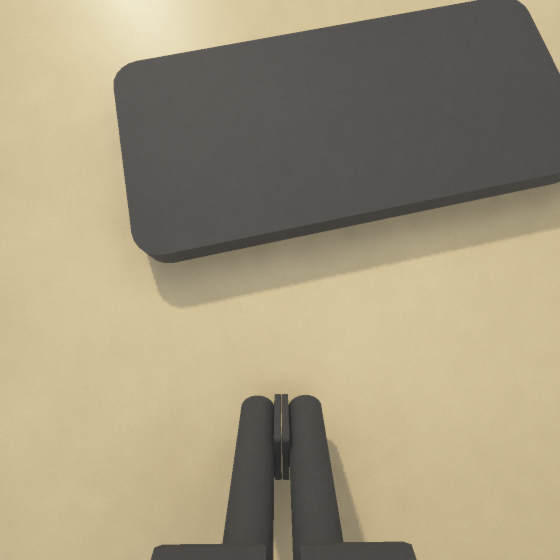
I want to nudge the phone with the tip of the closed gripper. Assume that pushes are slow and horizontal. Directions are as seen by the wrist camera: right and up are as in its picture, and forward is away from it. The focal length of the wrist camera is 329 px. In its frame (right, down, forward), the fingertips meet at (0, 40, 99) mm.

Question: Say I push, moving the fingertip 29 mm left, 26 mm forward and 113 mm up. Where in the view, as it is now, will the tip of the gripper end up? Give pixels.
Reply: (203, 88)

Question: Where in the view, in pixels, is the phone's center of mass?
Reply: (344, 121)

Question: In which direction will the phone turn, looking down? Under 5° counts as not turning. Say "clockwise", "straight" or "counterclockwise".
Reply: clockwise

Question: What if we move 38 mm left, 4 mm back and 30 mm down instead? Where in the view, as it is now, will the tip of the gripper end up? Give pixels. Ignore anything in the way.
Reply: (151, 522)
